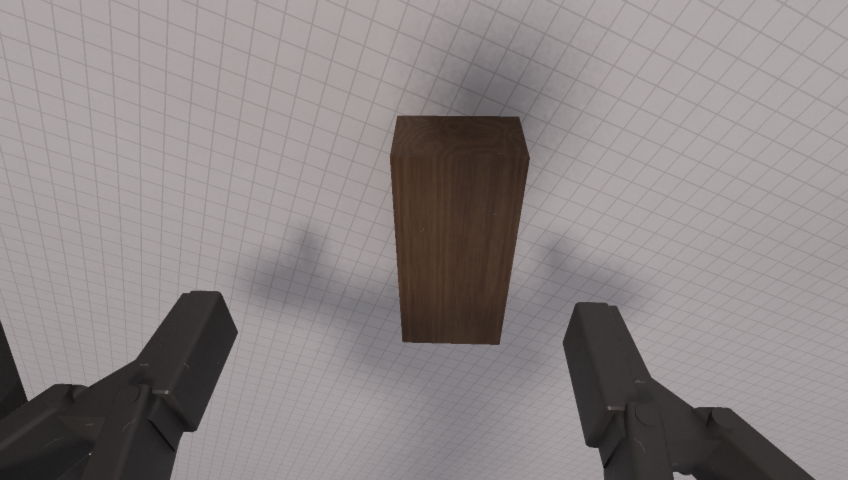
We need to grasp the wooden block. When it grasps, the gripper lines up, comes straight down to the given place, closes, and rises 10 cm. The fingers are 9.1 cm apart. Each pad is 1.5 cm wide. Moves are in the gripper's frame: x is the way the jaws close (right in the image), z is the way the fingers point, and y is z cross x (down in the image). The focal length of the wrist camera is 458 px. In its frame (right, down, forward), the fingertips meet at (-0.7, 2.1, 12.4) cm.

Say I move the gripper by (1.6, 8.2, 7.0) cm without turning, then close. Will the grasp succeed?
Yes.
